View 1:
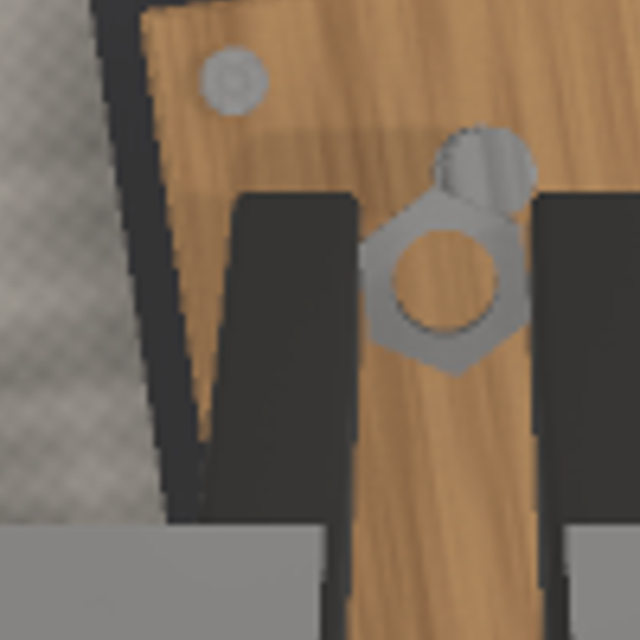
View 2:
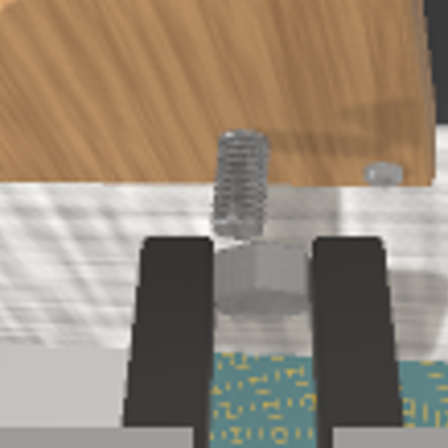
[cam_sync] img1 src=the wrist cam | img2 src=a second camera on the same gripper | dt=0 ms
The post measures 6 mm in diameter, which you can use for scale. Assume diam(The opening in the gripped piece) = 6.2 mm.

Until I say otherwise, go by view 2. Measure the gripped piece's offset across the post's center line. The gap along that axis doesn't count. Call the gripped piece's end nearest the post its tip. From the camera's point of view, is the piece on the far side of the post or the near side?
The near side
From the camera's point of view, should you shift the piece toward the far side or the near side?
The far side
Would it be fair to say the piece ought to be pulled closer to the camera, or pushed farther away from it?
pushed
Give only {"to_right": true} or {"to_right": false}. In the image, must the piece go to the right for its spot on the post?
{"to_right": false}
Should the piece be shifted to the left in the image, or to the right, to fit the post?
It should be shifted to the left.
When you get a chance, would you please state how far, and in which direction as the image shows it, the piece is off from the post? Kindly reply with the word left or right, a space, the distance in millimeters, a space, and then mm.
right 3 mm
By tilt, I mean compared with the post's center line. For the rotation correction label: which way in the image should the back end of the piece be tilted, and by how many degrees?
Left, 4°
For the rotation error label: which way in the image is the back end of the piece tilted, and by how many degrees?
Right, 4°
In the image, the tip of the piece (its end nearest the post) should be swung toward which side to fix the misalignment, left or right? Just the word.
right
